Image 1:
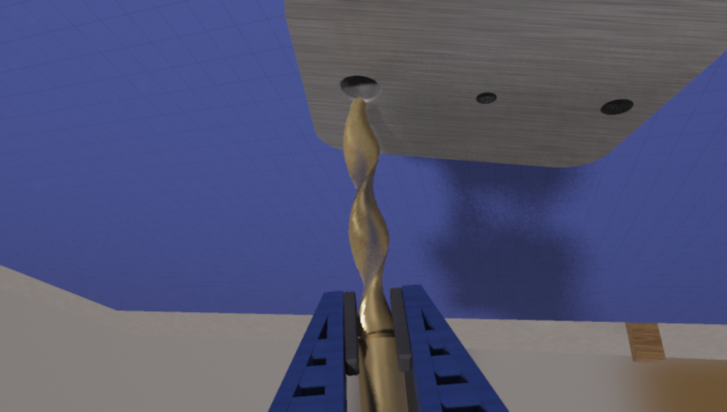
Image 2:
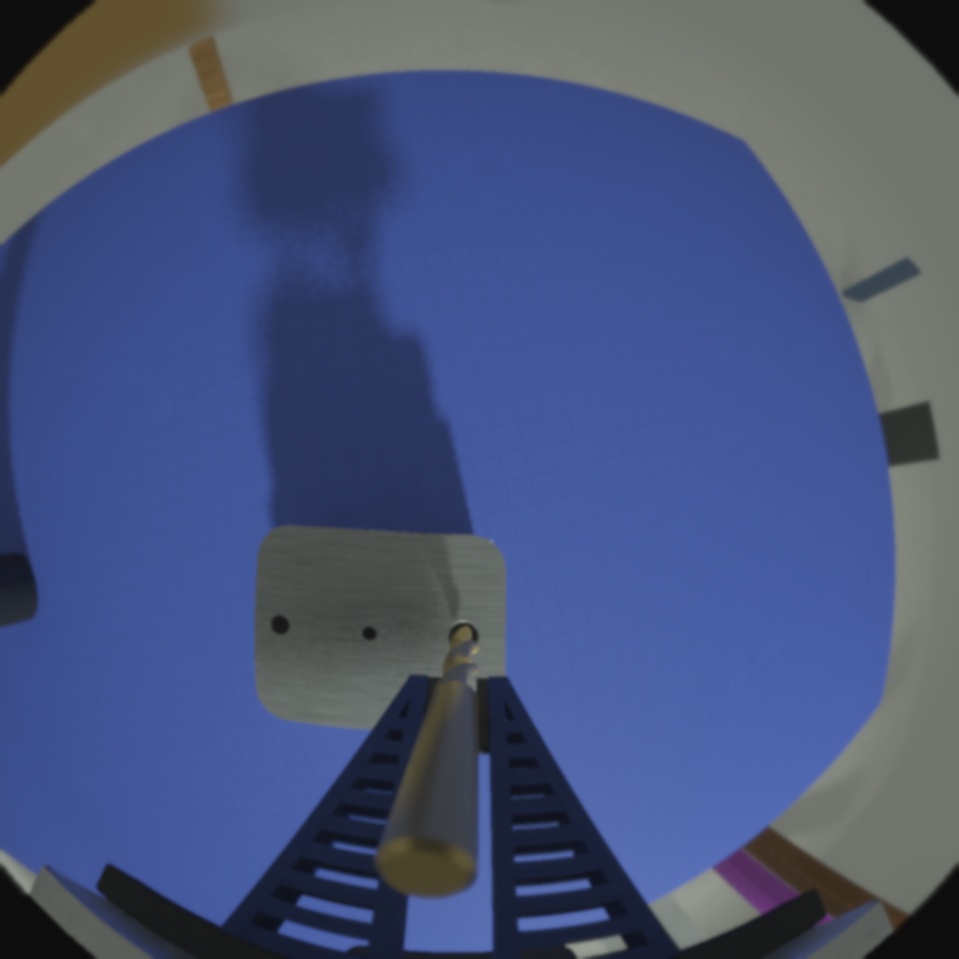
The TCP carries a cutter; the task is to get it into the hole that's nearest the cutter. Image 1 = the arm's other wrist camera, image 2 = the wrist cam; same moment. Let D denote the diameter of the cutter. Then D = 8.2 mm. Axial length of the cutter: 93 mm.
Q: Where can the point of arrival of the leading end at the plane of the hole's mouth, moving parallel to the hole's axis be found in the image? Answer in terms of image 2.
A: [463, 636]
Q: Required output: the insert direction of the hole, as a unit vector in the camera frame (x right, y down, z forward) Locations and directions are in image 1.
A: [0.10, -0.94, 0.34]
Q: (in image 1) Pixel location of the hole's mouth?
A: [359, 89]
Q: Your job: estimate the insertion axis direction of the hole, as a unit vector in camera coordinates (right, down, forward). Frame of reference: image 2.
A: [-0.17, 0.26, 0.95]
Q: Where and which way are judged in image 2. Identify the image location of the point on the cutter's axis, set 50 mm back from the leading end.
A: [455, 698]
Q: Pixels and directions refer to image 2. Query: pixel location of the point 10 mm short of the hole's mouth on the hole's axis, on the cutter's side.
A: [468, 641]
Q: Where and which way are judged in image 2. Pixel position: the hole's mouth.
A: [463, 636]
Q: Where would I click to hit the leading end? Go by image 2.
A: [465, 638]
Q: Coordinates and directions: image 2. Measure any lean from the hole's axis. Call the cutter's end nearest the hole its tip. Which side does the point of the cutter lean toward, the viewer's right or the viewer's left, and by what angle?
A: The viewer's right, 10°
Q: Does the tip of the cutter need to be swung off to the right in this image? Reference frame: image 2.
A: No.
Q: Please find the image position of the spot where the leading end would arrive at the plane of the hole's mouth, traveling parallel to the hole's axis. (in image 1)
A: [360, 89]
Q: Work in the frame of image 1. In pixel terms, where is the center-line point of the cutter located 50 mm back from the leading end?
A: [377, 329]
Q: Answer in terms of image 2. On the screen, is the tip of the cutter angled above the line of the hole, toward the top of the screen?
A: Yes
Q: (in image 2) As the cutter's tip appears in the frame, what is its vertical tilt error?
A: Tip tilted up
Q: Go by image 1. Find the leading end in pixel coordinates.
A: [358, 108]
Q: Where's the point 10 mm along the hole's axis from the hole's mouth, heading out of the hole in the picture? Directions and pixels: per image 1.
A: [355, 126]
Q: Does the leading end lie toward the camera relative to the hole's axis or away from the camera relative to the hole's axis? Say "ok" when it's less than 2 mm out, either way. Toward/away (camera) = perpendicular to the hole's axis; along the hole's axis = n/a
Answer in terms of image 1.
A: ok
